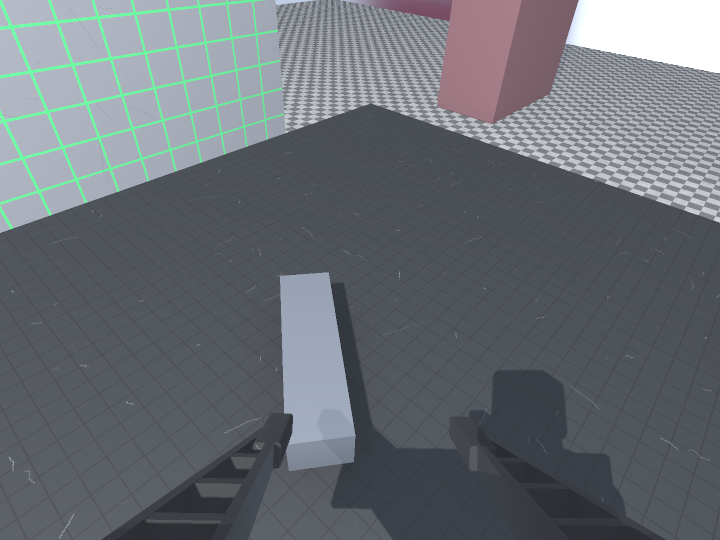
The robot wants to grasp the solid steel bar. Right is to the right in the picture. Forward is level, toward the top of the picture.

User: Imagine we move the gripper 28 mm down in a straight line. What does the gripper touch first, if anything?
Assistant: Nothing
